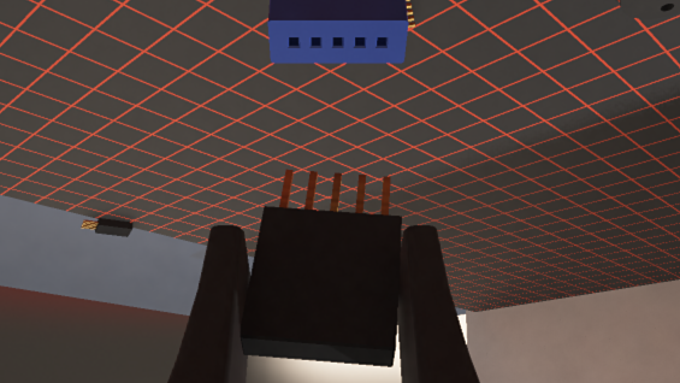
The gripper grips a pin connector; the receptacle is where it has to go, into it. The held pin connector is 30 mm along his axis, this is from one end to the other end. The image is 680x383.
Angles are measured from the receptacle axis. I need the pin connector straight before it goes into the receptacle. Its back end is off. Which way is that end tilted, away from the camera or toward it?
Toward the camera.
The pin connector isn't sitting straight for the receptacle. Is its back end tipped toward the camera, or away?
Toward
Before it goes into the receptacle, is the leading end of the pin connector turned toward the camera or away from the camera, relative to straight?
away
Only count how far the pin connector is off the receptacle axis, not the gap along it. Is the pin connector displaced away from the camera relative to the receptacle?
Yes
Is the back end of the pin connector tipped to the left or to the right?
left
